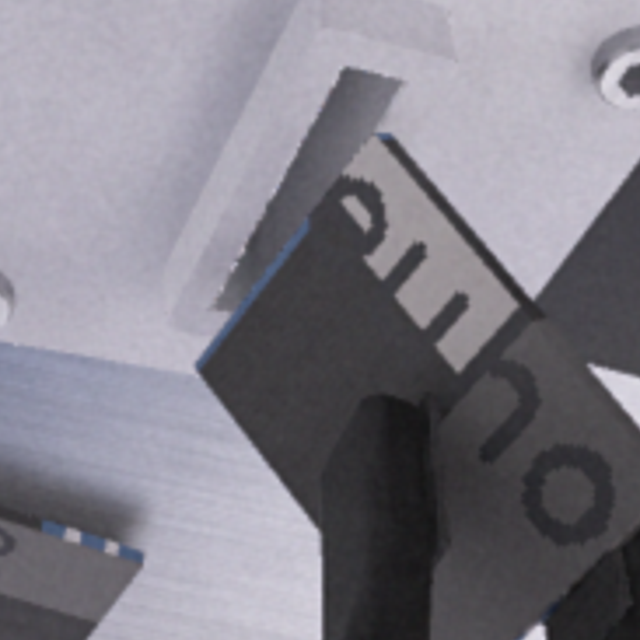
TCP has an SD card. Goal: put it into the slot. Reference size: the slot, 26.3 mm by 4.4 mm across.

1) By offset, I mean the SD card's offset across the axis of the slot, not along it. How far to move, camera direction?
2 mm toward the camera.
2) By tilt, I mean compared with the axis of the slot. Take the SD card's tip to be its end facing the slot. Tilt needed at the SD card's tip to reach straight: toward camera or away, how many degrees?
Away, 14.7°
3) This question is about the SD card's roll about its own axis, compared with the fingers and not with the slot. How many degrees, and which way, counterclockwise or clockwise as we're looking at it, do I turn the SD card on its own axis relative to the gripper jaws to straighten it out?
14.5 degrees counterclockwise
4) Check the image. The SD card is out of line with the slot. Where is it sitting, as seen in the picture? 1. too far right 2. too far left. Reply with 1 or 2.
2
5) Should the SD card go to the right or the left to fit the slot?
It should go to the right.
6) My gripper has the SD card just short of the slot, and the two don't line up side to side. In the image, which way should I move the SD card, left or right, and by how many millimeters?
Right, 1 mm
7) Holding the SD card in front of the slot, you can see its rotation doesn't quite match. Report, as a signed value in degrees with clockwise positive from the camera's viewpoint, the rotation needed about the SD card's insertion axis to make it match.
-15.4 degrees
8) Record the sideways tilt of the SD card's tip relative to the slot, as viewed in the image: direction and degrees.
Left, 29.8°
